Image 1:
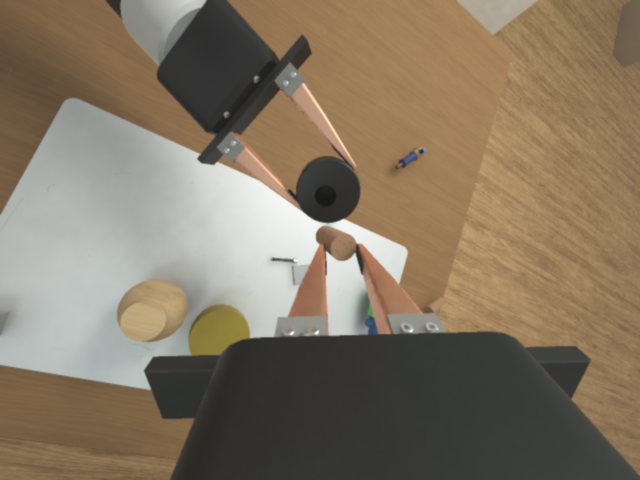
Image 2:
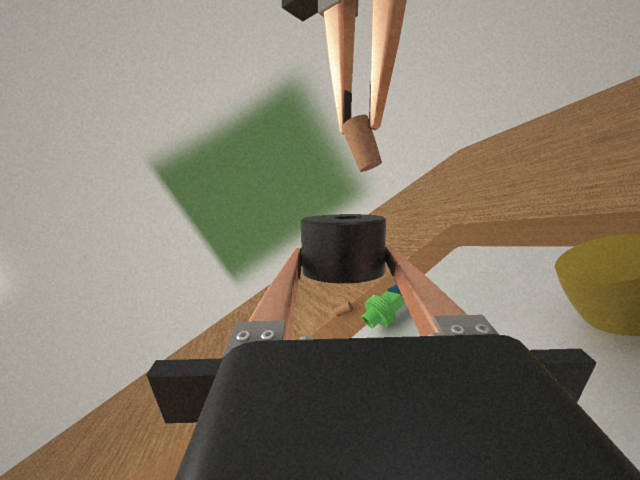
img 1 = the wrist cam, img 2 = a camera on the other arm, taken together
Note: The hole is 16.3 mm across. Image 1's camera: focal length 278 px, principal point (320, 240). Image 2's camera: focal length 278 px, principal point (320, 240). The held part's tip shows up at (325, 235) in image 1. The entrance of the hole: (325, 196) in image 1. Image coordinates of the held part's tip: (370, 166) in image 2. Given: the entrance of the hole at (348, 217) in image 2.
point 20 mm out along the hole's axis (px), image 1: (326, 202)
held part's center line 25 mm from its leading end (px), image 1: (340, 245)
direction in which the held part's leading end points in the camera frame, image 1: [-0.36, -0.25, 0.90]
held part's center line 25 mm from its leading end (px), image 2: (356, 128)
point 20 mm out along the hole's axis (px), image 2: (348, 182)
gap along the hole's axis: 2.91 cm
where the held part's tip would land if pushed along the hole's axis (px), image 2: (370, 214)
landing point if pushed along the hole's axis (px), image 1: (324, 223)

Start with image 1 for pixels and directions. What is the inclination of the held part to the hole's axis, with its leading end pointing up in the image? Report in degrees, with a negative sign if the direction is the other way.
-4

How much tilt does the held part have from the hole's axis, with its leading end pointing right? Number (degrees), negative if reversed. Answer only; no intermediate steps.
-21

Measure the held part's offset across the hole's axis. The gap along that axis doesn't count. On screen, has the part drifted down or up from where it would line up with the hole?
Down

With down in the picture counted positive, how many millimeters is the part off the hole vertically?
21.2 mm

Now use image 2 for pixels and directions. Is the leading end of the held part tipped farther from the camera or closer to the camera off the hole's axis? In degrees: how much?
closer, 9 deg

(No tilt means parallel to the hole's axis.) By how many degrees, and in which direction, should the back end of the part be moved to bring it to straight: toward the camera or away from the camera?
9°, toward the camera
